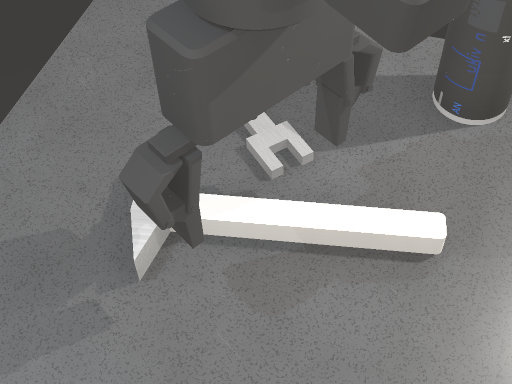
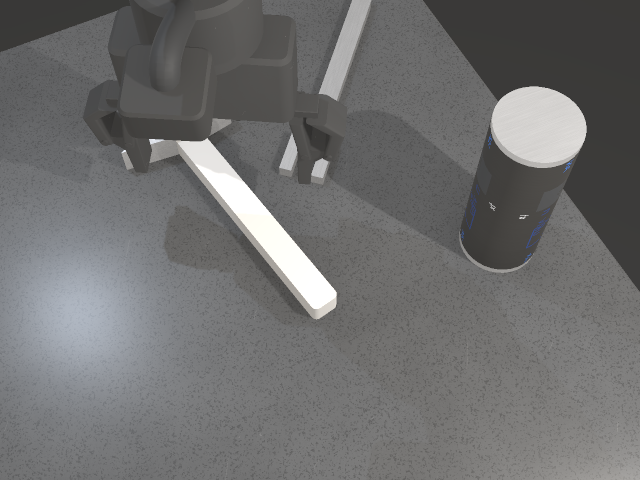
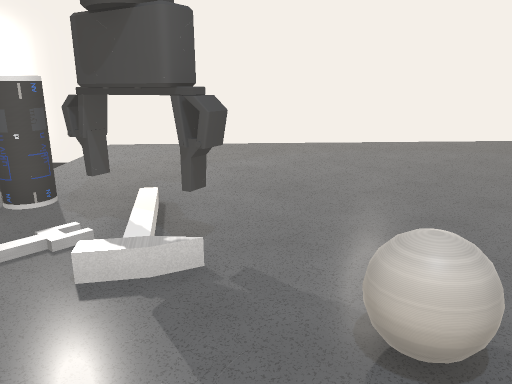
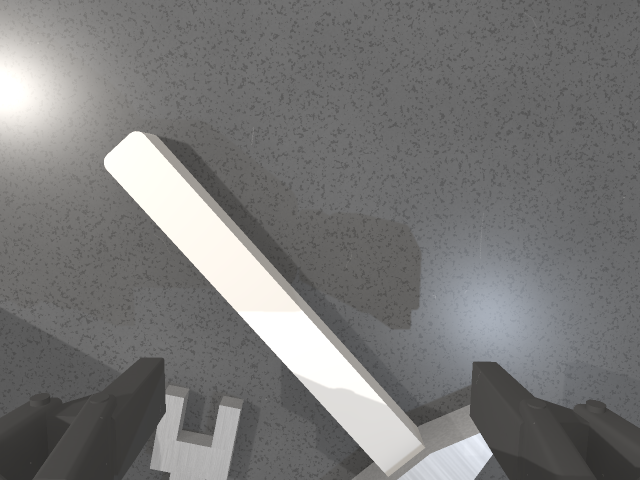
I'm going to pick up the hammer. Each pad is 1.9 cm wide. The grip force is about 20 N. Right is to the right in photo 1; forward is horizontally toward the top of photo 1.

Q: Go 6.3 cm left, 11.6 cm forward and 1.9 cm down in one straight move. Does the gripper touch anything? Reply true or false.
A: false
